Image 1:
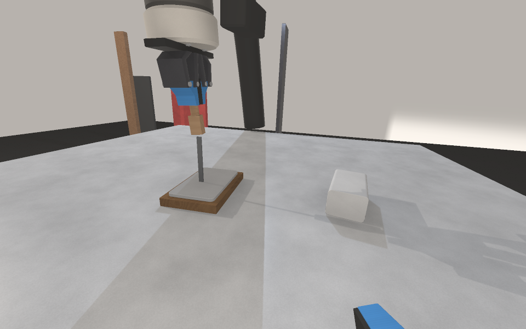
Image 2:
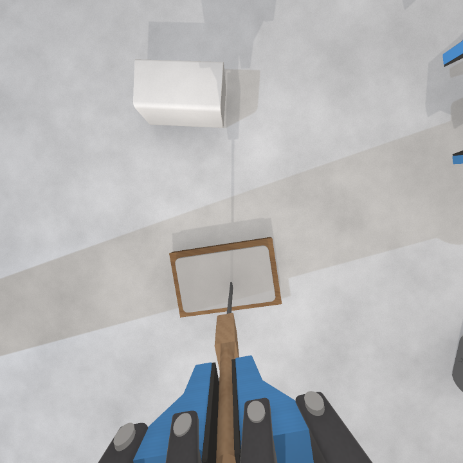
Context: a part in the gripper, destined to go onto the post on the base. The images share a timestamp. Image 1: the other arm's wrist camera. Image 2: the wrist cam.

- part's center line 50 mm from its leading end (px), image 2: (228, 445)
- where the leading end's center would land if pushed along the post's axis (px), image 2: (227, 321)
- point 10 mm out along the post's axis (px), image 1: (198, 128)
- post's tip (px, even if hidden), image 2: (228, 319)
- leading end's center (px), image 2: (227, 324)
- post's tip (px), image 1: (199, 136)

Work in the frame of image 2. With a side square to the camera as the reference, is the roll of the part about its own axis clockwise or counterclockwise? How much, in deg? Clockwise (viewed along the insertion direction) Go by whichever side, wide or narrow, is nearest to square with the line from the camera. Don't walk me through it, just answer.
counterclockwise, 9 degrees

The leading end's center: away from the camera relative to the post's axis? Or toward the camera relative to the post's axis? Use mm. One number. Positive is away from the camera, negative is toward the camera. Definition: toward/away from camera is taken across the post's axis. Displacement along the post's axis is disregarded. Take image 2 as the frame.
+1
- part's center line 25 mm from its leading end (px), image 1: (194, 111)
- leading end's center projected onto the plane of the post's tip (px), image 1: (198, 136)
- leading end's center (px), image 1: (198, 133)
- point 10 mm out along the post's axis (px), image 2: (227, 330)
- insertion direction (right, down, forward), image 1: [-0.04, 0.95, 0.31]

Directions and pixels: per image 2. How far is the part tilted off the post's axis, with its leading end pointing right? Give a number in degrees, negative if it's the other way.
-4

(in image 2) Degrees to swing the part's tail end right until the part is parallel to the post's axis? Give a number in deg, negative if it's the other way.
-4

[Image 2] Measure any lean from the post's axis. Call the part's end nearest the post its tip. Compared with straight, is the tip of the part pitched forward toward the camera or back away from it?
The tip is pitched forward toward the camera.

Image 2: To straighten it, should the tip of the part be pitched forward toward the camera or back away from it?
The tip should be pitched back away from the camera.
